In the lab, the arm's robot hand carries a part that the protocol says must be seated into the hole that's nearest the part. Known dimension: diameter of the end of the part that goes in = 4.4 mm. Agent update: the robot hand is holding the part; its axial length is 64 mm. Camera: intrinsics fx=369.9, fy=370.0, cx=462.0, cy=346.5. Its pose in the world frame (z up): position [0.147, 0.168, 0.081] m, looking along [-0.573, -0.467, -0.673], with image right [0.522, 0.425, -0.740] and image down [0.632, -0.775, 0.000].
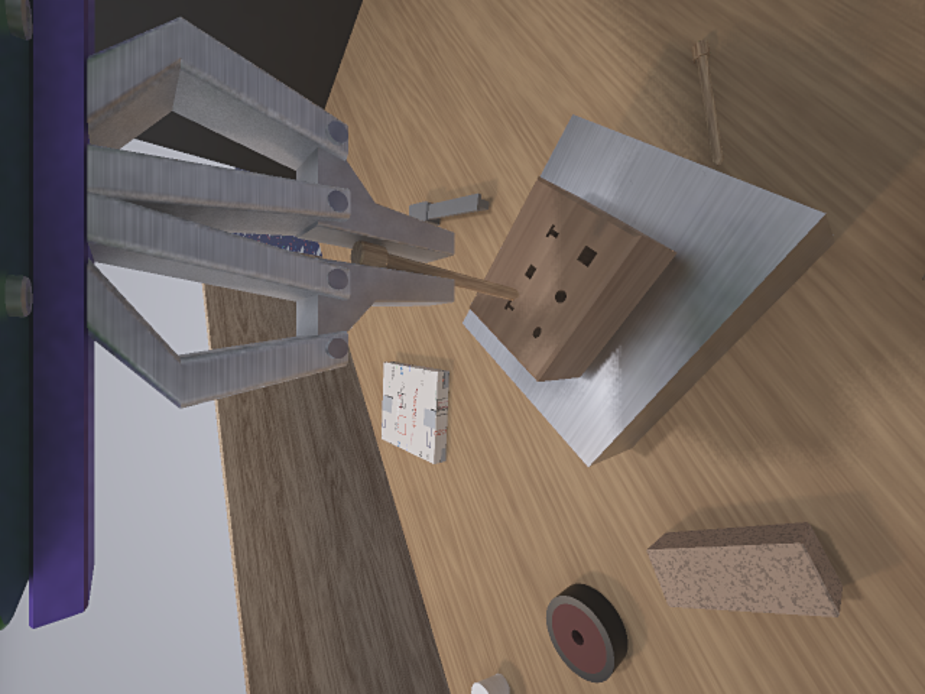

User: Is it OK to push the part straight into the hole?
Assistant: Not yet. Tilt the part's back end 4 degrees down in the image, pivoting on its leading end. Shift the part 2.2 mm up in the image and 1.2 mm towards the camera. Then push it straight in.
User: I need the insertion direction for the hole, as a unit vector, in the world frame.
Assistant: [0.00, 0.00, -1.00]
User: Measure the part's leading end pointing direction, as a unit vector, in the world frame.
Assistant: [0.04, -0.06, -1.00]
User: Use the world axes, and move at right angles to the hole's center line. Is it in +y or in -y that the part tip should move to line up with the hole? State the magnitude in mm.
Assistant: +y, 2.5 mm
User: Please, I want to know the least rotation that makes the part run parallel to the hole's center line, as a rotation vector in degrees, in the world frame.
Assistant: [3, 2, 0]
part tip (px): [517, 295]
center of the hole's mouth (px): [560, 296]
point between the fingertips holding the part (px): [439, 270]
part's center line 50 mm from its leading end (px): [403, 265]
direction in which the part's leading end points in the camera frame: [0.73, 0.07, 0.68]
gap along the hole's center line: 25.7 mm
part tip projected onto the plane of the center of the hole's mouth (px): [557, 301]
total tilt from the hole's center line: 4 degrees
